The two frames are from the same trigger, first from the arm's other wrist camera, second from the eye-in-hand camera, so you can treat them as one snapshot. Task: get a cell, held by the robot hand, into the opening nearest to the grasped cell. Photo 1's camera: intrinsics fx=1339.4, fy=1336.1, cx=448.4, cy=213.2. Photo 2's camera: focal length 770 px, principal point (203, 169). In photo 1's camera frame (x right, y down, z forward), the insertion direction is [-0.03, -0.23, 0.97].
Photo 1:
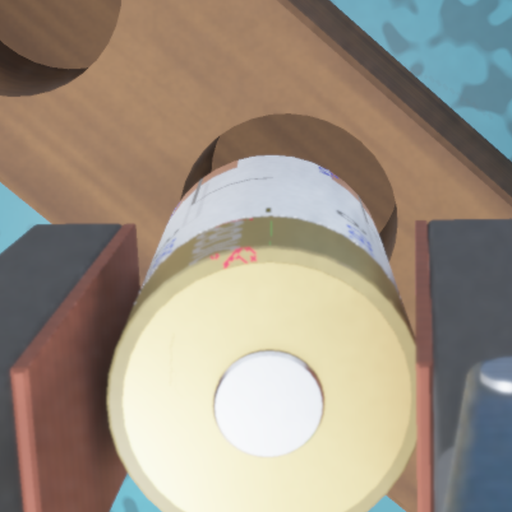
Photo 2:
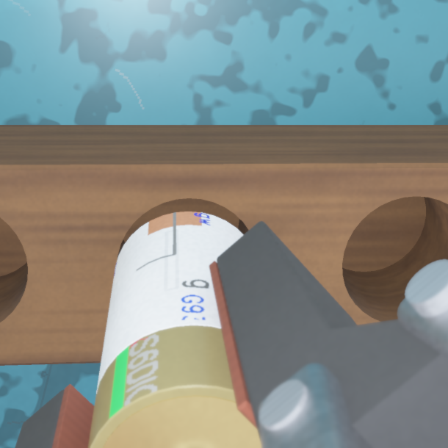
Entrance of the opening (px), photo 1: (288, 221)
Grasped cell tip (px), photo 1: (272, 263)
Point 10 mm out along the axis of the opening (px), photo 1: (281, 240)
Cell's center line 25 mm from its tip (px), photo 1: (270, 319)
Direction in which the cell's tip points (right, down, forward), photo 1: [-0.12, -0.19, 0.97]
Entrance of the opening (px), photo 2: (187, 265)
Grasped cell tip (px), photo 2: (187, 276)
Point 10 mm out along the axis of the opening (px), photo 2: (191, 286)
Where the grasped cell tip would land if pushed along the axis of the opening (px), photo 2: (183, 254)
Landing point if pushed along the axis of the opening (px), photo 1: (281, 239)
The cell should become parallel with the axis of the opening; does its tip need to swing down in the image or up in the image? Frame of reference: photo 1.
Up
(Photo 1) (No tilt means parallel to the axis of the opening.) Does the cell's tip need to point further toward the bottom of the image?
No
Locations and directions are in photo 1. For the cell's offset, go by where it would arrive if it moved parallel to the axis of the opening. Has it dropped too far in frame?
Yes
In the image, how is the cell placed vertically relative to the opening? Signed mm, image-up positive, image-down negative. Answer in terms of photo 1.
-2.4 mm
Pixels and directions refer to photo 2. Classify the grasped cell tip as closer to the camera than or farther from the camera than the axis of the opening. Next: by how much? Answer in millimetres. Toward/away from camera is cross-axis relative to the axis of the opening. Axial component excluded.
2.6 mm closer
